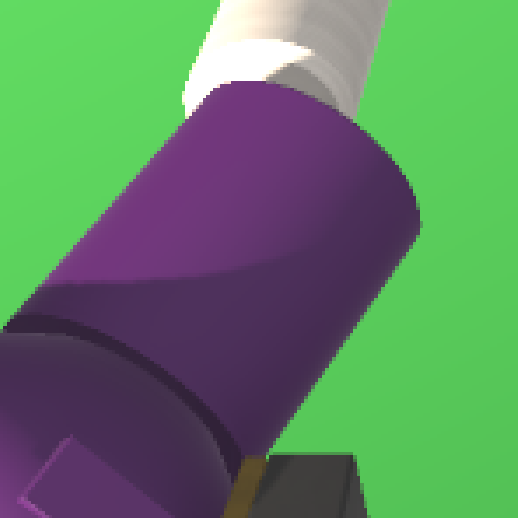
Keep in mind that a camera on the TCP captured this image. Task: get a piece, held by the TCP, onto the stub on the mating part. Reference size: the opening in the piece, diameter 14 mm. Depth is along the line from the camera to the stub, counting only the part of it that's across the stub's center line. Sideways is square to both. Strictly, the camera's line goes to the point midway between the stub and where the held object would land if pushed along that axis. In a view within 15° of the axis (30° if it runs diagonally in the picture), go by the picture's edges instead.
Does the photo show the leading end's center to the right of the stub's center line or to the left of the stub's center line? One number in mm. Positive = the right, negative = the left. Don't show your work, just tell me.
+4.6
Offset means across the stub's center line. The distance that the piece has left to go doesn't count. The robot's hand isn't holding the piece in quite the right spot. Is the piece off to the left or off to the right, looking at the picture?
It's off to the right.
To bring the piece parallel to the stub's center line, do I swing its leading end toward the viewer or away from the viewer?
Away
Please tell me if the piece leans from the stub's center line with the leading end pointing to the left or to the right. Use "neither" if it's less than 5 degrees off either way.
Right
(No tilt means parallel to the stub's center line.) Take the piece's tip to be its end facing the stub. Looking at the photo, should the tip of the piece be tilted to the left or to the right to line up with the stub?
To the left.
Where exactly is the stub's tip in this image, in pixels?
(267, 114)
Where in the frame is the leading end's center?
(312, 168)
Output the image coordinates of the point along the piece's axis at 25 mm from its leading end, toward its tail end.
(88, 453)
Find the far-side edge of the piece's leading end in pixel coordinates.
(302, 231)
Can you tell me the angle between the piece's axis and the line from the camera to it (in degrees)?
63 degrees
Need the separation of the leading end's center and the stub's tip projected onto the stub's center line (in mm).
6.4 mm
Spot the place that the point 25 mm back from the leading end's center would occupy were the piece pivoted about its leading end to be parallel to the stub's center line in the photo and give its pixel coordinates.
(226, 436)
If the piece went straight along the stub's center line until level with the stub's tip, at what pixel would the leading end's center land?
(329, 114)
